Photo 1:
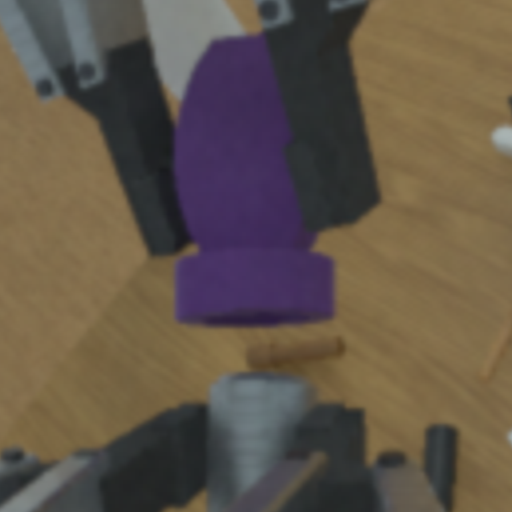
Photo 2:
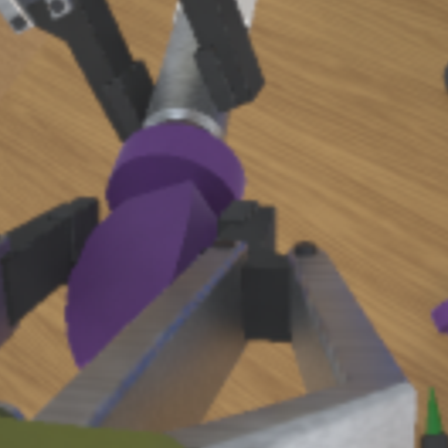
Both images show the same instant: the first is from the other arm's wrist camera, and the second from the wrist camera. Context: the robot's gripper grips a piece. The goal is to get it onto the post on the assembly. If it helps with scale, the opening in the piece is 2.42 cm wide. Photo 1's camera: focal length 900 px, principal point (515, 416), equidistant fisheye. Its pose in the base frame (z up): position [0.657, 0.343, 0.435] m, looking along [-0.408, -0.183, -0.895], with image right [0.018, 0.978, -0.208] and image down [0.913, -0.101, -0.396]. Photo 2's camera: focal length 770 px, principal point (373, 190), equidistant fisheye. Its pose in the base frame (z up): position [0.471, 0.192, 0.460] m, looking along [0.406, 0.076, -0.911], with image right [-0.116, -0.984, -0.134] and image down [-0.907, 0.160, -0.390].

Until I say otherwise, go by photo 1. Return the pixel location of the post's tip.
(264, 380)
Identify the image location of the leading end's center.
(255, 319)
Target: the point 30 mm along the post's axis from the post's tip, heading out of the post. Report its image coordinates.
(272, 243)
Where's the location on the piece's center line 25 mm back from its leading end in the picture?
(255, 204)
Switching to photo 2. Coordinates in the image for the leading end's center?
(180, 174)
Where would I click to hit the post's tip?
(182, 143)
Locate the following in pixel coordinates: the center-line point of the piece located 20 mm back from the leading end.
(165, 228)
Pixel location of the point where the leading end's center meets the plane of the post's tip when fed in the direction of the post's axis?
(188, 139)
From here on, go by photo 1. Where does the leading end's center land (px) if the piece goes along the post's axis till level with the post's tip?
(252, 379)
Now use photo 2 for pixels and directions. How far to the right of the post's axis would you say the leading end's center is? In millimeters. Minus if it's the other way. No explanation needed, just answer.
1.4
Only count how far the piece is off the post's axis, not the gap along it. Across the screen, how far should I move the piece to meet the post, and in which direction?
1.4 mm to the left
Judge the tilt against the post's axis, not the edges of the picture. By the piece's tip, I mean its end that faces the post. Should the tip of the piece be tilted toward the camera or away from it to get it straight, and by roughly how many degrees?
Toward the camera, 6.6°
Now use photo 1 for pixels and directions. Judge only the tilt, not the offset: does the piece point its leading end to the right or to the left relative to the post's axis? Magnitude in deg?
3.7° right
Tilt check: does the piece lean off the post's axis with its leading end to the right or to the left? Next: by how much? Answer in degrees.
3.7° right
